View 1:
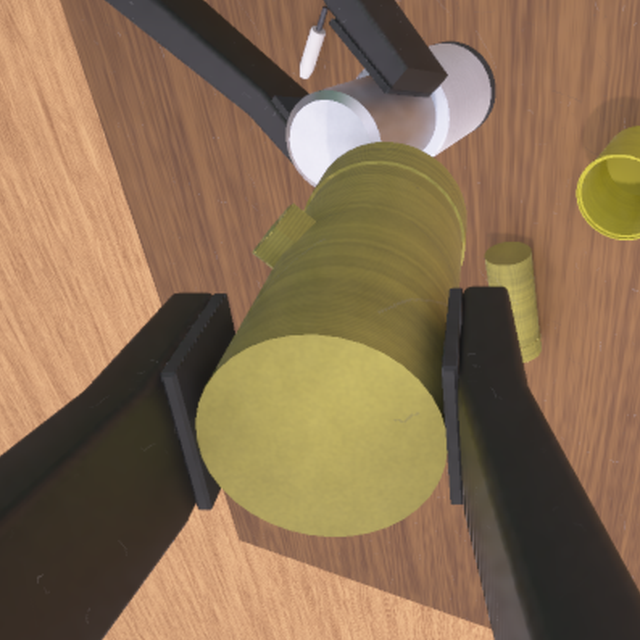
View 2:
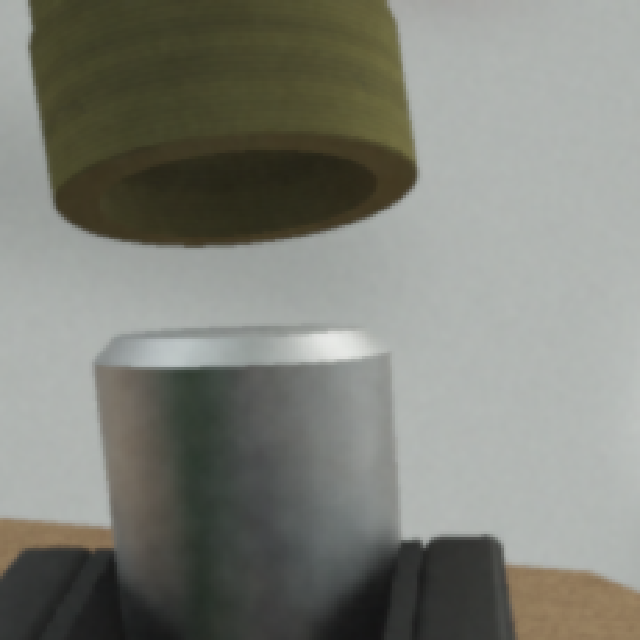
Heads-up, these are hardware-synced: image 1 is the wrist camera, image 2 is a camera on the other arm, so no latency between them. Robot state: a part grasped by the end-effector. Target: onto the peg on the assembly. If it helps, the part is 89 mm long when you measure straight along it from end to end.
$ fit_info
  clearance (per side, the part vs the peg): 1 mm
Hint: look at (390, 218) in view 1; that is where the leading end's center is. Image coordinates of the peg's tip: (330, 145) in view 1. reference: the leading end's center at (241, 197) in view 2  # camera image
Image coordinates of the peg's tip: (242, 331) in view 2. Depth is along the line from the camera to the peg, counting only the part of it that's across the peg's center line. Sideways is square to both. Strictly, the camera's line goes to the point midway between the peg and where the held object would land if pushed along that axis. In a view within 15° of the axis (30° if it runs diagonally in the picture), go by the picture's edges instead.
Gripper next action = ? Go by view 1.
Tilt the part's back end 11° toward the top of the picture and 10° away from the viewer, pivoting on its leading end. Shift the part 22 mm toward the top of the picture and 10 mm away from the viewer. Then slide it straight on.
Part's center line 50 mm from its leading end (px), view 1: (361, 315)
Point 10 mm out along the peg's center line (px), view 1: (312, 153)
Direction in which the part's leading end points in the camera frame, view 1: [-0.01, -0.52, 0.86]
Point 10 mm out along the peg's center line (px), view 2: (231, 211)
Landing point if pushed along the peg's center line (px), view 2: (252, 320)
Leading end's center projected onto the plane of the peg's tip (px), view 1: (407, 204)
